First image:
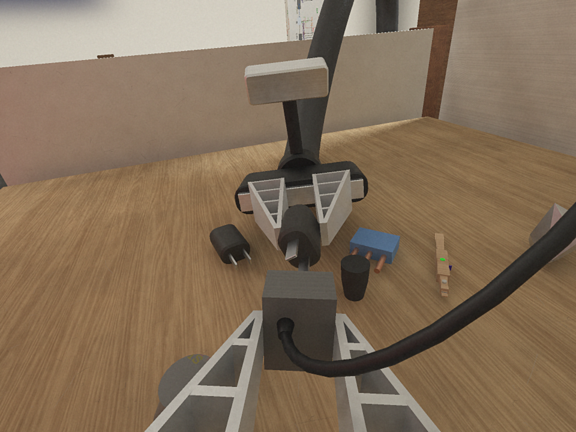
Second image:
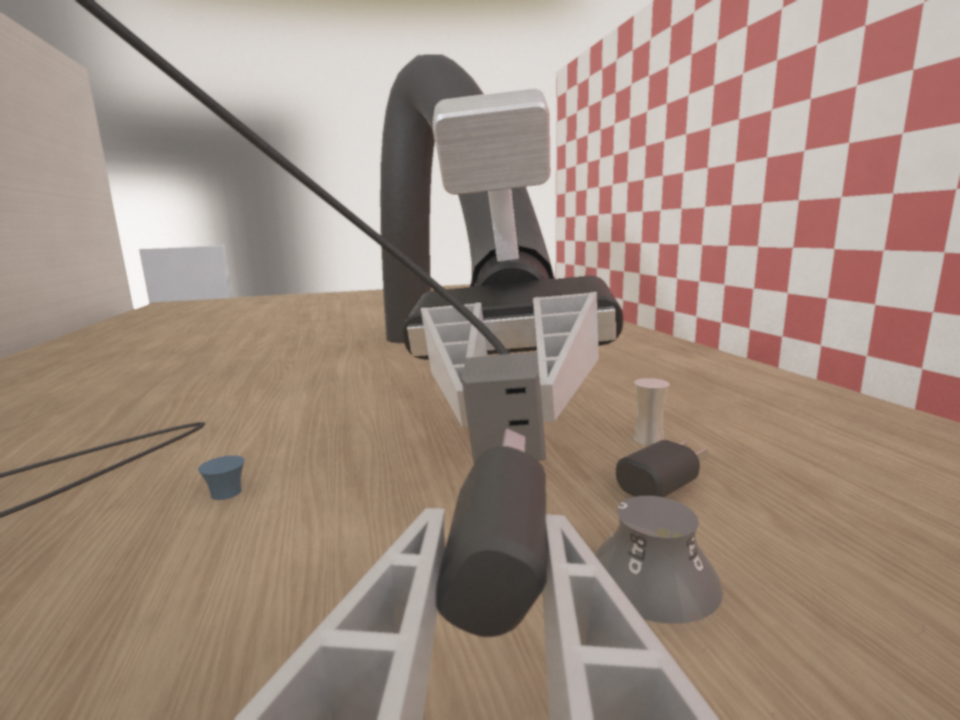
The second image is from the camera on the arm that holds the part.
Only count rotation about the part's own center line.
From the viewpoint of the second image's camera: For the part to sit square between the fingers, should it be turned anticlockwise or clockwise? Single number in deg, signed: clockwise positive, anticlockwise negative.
-23
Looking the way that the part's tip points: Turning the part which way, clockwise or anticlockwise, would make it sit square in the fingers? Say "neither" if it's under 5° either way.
Anticlockwise
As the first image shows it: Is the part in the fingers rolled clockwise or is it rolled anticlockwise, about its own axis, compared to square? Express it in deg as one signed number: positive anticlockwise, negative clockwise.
23
